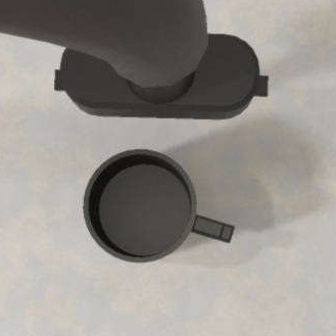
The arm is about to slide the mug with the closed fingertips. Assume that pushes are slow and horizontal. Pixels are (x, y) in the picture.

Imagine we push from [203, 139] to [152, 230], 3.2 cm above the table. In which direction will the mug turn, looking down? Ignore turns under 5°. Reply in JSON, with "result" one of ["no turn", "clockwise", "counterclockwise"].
{"result": "clockwise"}
